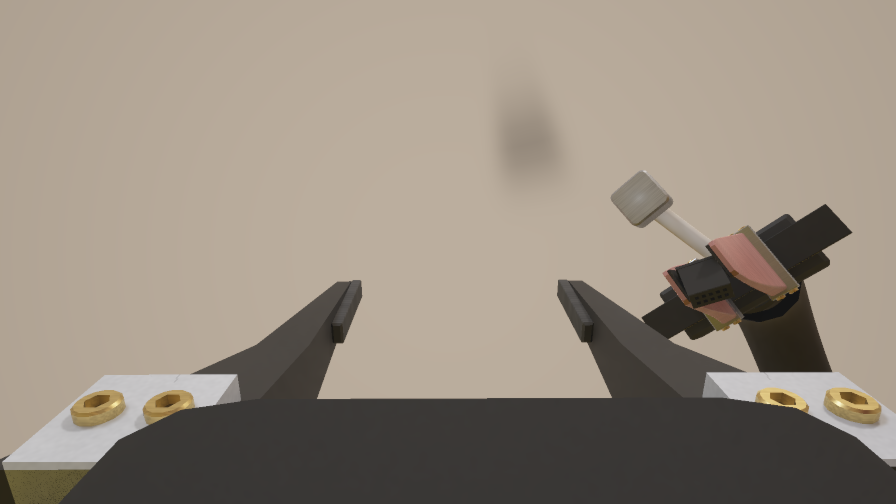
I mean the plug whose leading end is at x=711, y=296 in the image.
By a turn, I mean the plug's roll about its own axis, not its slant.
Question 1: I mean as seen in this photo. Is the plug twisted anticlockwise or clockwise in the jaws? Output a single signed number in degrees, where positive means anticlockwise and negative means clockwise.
-18
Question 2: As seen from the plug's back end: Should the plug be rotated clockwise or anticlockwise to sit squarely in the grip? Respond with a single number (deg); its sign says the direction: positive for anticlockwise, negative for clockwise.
-18
